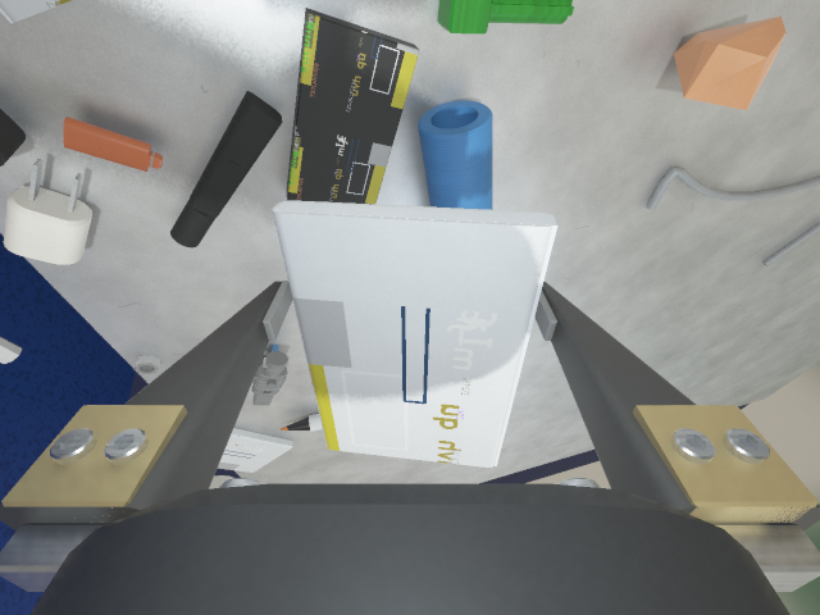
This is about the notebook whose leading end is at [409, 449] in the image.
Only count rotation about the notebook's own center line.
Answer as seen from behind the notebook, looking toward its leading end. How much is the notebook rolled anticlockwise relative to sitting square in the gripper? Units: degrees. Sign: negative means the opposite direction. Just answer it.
-7.0

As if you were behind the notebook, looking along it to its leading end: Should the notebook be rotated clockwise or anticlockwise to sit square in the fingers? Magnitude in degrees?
7.0 degrees anticlockwise
